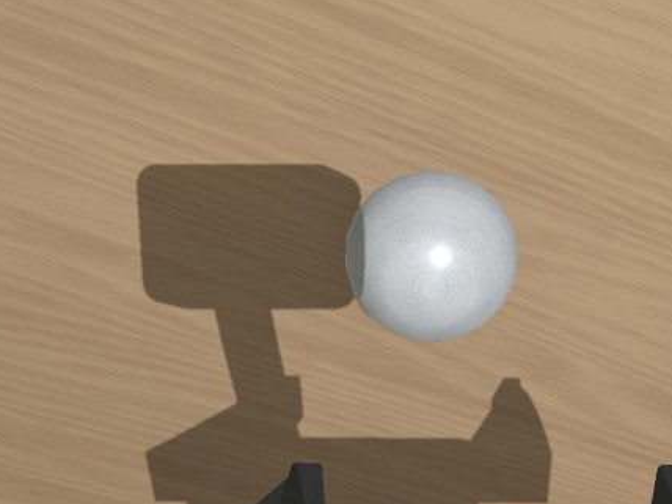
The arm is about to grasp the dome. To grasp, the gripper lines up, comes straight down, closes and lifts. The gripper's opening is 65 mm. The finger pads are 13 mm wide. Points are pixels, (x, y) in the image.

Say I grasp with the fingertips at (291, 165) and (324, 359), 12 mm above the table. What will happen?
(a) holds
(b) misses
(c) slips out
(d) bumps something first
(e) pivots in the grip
b
